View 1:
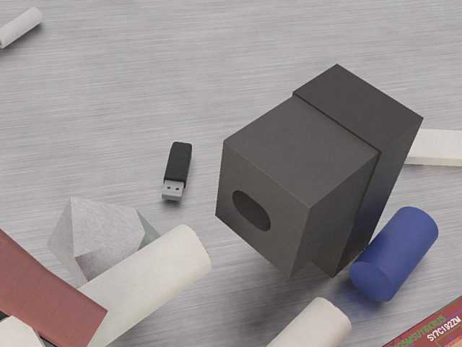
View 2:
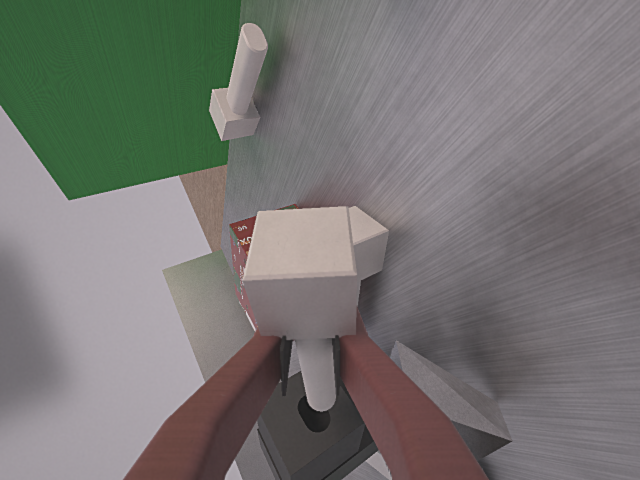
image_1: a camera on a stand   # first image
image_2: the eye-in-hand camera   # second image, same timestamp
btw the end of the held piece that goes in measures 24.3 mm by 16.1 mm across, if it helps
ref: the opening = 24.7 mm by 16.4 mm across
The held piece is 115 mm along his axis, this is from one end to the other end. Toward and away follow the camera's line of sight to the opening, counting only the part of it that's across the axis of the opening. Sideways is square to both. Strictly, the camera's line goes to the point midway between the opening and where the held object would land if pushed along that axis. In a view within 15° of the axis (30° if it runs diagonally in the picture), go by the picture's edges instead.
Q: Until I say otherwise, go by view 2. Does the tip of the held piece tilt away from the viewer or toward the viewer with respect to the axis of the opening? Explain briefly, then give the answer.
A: Tip at [321, 389]
50 mm back along its center line: [315, 342]
If it were straight, that would be at [324, 337]
The difference has a component of 5.4 px toward the viewer
At about 1.84 px/mm, that's 5.4 / 1.84 = 2.9 mm
Its tail end leans asin(2.9 / 50) = 3° that way, so its tip points away from the viewer
So: away

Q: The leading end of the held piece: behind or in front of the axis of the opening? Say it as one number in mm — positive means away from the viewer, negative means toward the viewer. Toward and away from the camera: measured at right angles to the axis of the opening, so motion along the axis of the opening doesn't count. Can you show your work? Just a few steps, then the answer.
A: View 2: tip at [321, 389], opening at [313, 412]
View 1: tip at [195, 247], opening at [251, 210]
Let g be the gap along the axis, d the offset away from view 2's camera, and s the offset to the right in view 2
s ≈ 3.9 mm
In view 2 it looks 11.7 mm out along the axis: 0.4 g + 0.92 d - 0.02 s = 11.7
In view 1 it looks 29.3 mm out along the axis: 0.86 g + 0.09 d + 0.51 s = 29.3
Solving: g = 31.9 mm, d = -1.1 mm
So: -1.1

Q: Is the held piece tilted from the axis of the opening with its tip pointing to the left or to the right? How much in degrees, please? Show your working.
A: Tip at [321, 389]
50 mm back along its center line: [315, 342]
If it were straight, that would be at [324, 337]
The difference has a component of 9.4 px to the left
At about 2.13 px/mm, that's 9.4 / 2.13 = 4.4 mm
Its tail end leans asin(4.4 / 50) = 5° that way, so its tip points to the right
So: 5° right

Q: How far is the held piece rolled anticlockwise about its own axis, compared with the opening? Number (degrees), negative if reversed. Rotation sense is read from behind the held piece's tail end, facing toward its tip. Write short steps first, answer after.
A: Across its tip, its midline runs from [309, 390] to [333, 389]
Matched to the opening, that would run from [311, 396] to [331, 382]
So it's rolled about 33° clockwise
So: -33
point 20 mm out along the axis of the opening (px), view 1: [220, 233]
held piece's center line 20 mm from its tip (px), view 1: [161, 270]
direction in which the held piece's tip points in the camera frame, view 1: [0.69, -0.41, 0.60]
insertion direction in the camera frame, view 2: [-0.03, 0.78, 0.62]
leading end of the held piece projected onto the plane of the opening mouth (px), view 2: [319, 414]
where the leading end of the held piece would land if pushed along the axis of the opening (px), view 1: [245, 210]

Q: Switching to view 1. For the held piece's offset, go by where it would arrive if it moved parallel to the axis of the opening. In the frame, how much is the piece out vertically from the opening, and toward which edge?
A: 1.8 mm, toward the top edge

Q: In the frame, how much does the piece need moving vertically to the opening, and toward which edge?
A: 1.8 mm, toward the bottom edge

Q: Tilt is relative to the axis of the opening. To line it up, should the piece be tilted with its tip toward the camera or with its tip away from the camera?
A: Tilt it 6° with its tip toward the camera.
